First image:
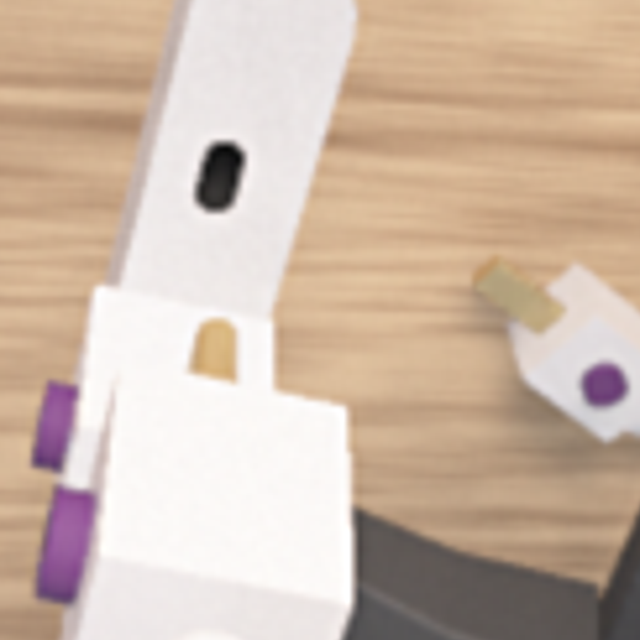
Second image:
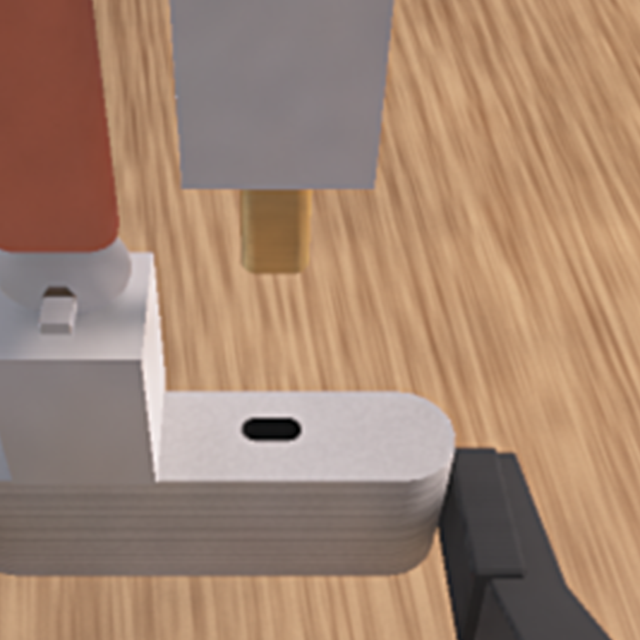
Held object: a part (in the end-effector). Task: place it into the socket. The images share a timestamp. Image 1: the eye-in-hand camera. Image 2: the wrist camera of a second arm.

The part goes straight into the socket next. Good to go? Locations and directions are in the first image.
Yes. It's lined up and straight, so guide it straight in.
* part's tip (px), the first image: (211, 351)
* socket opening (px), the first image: (219, 177)
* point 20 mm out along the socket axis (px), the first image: (214, 291)
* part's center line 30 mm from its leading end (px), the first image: (201, 578)
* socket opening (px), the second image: (271, 429)
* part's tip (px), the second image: (274, 263)
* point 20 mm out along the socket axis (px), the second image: (273, 323)
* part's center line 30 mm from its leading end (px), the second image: (278, 19)
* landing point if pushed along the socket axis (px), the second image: (271, 429)
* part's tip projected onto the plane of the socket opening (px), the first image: (219, 176)
